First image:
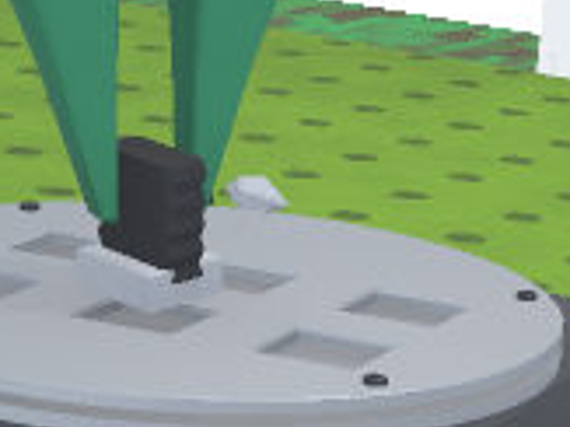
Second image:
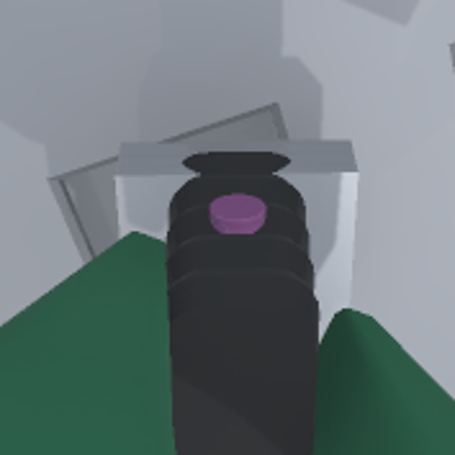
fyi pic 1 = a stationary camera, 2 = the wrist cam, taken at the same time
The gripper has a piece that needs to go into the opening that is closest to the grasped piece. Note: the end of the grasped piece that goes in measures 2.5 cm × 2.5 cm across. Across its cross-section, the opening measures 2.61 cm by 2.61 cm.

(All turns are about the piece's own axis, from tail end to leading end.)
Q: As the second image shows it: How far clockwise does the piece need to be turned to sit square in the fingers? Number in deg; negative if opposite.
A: +24
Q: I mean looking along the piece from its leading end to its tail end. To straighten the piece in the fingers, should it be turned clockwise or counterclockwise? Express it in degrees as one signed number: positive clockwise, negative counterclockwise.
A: -24
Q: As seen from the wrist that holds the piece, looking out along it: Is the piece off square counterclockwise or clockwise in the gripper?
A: counterclockwise
